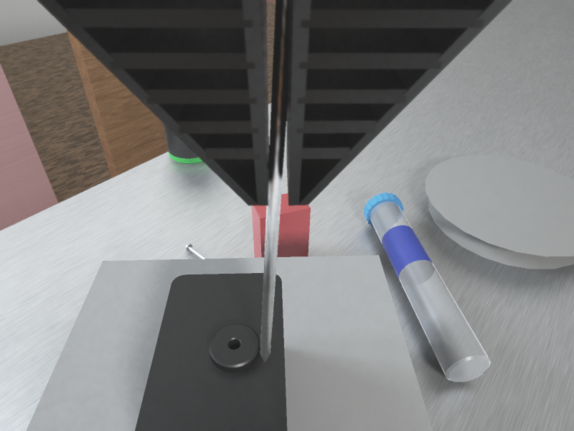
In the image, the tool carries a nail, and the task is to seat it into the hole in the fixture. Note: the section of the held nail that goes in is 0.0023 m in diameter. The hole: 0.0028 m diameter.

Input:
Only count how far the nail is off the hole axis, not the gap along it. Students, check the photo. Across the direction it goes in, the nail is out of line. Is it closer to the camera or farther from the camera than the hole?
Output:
Closer
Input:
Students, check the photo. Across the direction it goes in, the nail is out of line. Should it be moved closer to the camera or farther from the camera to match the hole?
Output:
Farther
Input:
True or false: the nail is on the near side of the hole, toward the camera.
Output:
True
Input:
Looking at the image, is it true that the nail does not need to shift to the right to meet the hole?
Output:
Yes
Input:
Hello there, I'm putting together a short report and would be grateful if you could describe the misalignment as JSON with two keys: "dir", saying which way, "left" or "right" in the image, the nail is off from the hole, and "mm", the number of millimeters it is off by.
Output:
{"dir": "right", "mm": 7}
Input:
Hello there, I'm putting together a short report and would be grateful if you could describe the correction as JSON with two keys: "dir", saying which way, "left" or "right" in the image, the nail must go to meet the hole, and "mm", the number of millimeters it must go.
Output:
{"dir": "left", "mm": 7}
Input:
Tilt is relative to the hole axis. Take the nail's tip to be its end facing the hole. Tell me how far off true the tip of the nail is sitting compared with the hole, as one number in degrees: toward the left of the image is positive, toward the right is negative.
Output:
3.4°
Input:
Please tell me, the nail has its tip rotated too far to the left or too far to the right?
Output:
Too far to the left.
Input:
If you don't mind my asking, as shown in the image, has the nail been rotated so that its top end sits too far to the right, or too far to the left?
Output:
Its top end sits 3.4° too far to the right.
